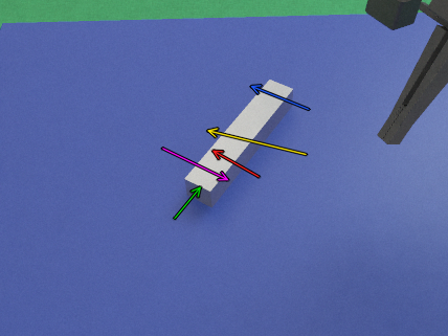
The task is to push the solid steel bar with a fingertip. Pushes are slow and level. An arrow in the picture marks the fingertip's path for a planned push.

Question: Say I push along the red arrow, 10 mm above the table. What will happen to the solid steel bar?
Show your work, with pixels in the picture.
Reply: The push goes from [258, 176] to [213, 151].
In the picture, it goes mostly left.
The center of mass is at [242, 139].
The push's line passes below the center of mass.
Pushing left, below the center of mass, turns it clockwise.
Answer: It slides, and turns clockwise by about 30° (seen from above).
